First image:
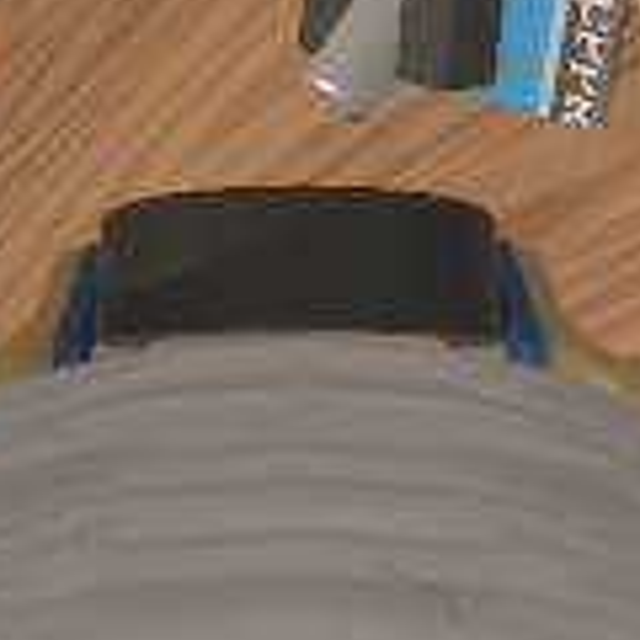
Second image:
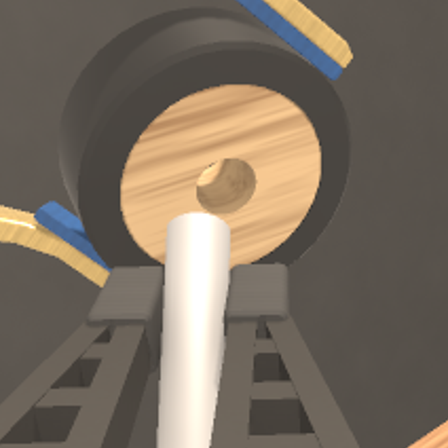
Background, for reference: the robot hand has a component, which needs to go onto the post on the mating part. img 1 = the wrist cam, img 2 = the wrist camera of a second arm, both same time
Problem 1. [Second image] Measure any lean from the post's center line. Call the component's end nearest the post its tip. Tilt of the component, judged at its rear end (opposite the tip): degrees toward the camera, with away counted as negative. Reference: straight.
-26°

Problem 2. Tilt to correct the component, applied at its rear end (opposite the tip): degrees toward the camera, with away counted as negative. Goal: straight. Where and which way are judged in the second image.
26°

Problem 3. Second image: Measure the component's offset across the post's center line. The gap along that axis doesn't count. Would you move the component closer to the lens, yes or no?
Yes

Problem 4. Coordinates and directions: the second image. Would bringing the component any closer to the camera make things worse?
No

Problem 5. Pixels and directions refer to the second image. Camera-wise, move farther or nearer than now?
Nearer

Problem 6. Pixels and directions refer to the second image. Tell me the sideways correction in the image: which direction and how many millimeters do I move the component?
Left, 3.8 mm

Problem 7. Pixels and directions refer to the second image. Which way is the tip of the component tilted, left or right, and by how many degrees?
Right, 20 degrees

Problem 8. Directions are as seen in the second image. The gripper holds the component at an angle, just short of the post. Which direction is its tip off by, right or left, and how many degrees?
Right, 20 degrees

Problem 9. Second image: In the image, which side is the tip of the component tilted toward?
Right
